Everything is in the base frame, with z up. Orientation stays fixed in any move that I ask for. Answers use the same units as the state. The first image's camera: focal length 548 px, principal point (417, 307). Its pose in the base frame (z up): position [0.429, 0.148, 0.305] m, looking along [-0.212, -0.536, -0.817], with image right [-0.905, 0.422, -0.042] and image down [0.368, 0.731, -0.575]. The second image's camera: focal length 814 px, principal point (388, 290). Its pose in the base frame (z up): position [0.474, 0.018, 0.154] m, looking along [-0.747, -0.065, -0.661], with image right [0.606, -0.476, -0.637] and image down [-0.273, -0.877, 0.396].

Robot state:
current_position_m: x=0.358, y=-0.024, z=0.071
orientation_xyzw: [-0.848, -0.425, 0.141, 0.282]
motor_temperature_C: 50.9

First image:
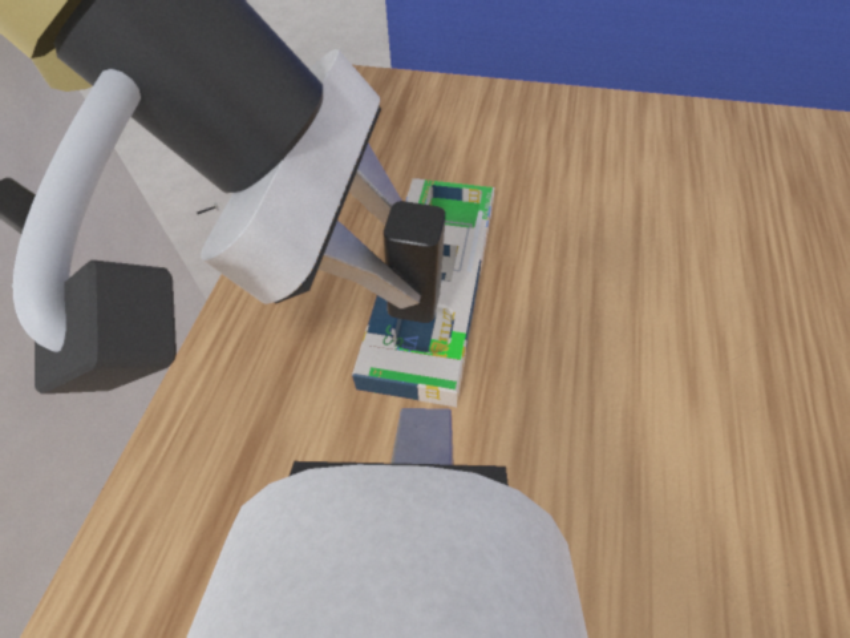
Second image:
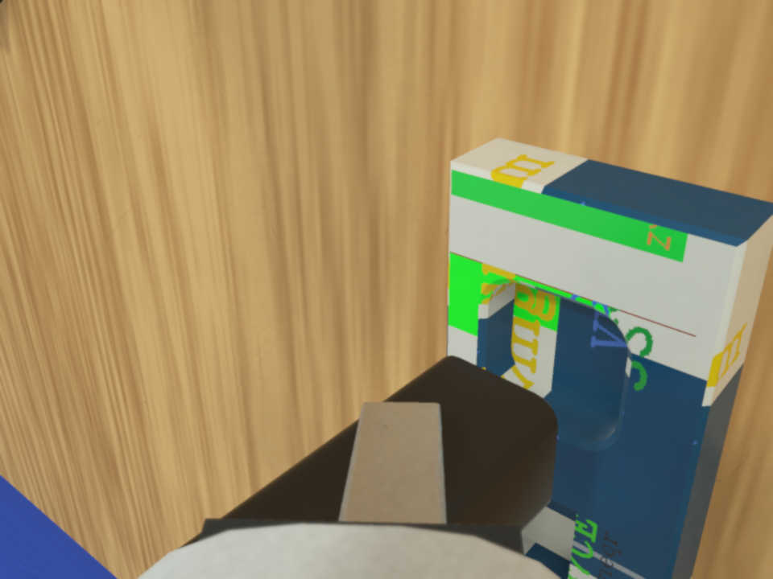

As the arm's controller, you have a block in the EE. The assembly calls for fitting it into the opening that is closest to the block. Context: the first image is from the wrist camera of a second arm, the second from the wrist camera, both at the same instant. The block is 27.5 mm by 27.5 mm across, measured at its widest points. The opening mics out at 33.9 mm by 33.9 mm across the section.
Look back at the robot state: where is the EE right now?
x=0.358, y=-0.024, z=0.071

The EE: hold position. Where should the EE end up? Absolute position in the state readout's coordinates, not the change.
x=0.358, y=-0.024, z=0.071

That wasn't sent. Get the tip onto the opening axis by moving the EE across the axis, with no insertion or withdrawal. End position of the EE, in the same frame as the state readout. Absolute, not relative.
x=0.354, y=-0.023, z=0.071
